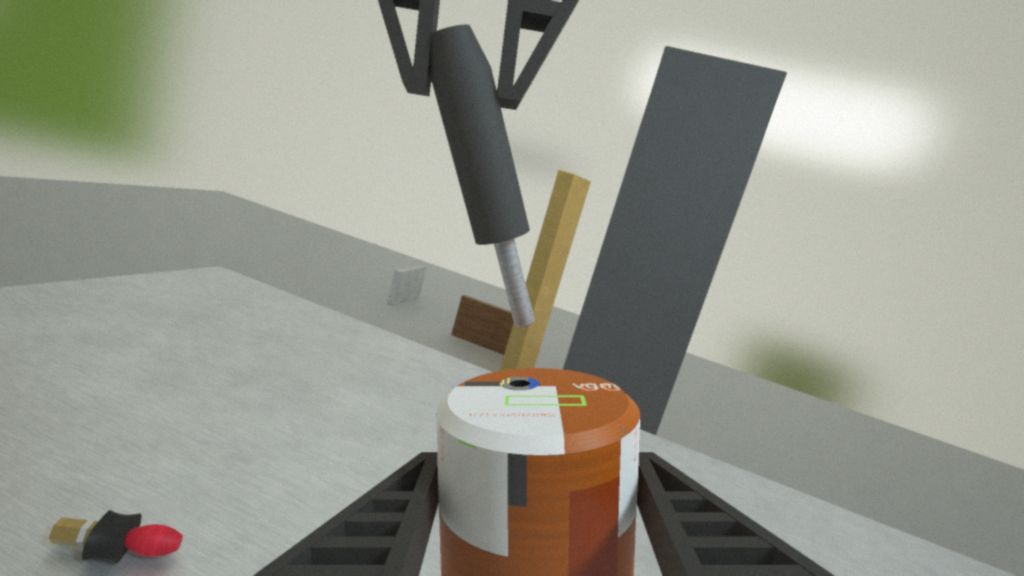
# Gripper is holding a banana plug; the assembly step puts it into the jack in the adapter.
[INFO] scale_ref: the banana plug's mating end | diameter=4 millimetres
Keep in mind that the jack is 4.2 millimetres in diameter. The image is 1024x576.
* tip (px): (525, 324)
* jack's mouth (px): (519, 383)
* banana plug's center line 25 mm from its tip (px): (493, 199)
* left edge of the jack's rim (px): (509, 383)
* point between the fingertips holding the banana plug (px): (462, 96)
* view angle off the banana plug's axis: 69.1°
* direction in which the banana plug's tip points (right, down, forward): [0.23, 0.93, 0.29]
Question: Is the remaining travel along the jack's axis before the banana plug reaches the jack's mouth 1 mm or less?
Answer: no
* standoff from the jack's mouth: 12 mm
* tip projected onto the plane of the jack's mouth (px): (525, 382)
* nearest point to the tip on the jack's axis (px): (519, 325)
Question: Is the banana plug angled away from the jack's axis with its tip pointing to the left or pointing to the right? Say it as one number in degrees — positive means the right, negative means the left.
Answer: +13.4
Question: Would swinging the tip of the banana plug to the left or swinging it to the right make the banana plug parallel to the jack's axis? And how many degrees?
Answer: 13.4° left
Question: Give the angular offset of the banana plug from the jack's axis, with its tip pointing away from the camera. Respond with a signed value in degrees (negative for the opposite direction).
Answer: +7.7
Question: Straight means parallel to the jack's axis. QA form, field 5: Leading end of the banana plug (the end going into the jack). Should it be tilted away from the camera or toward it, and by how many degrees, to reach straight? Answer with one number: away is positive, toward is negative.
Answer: -7.7°
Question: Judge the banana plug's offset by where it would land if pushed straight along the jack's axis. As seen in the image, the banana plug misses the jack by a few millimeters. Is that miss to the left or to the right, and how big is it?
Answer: To the right, 1 mm
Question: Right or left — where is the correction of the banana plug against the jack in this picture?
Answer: Left
